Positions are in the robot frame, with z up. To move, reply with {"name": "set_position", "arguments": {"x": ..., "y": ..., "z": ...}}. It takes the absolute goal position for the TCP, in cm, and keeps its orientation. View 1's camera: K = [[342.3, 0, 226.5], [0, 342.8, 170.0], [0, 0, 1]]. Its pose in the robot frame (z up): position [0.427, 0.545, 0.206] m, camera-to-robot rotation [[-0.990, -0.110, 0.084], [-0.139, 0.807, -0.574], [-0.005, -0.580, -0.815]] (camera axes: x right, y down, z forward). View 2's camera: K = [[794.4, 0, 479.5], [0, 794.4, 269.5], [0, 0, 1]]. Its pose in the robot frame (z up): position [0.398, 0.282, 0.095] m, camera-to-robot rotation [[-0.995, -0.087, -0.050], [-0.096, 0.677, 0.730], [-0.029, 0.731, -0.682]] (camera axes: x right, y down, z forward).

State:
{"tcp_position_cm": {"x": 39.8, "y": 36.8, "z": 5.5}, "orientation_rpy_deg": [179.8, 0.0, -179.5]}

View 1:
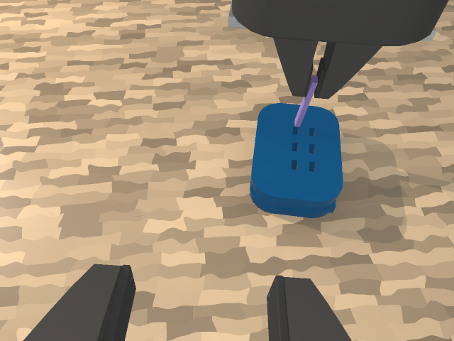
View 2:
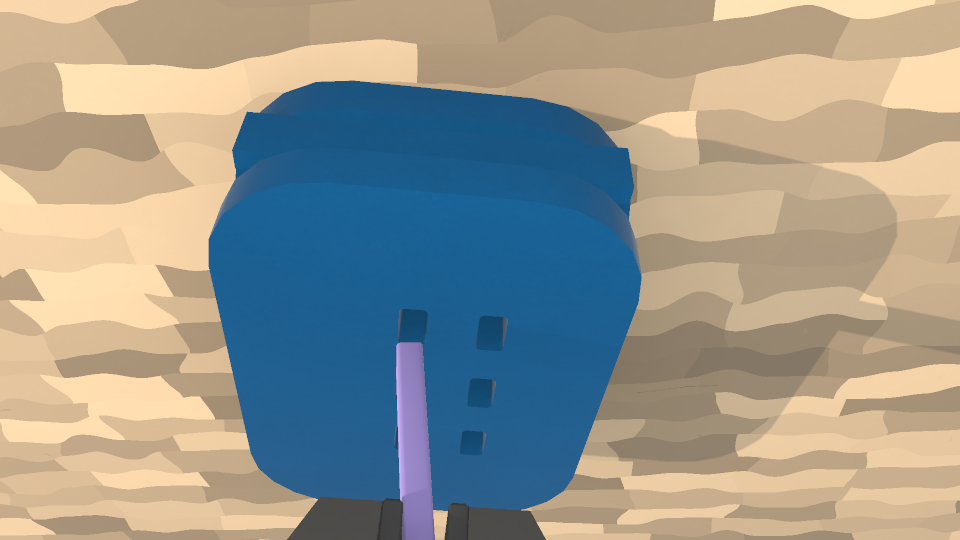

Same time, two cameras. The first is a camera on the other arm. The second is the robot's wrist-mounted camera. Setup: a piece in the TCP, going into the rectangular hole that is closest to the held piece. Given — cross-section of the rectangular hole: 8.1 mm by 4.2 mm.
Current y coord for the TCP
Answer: 36.8
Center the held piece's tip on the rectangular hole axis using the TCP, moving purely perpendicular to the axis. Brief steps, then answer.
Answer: Now at {"x": 39.8, "y": 36.8, "z": 5.5}
Move by {"x": 0.0, "y": 0.1, "z": 0.0}
x: 39.8 + 0.0 = 39.8
y: 36.8 + 0.1 = 36.9
z: 5.5 + 0.0 = 5.5
So: {"name": "set_position", "arguments": {"x": 39.8, "y": 36.9, "z": 5.5}}
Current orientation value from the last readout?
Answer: [179.8, 0.0, -179.5]
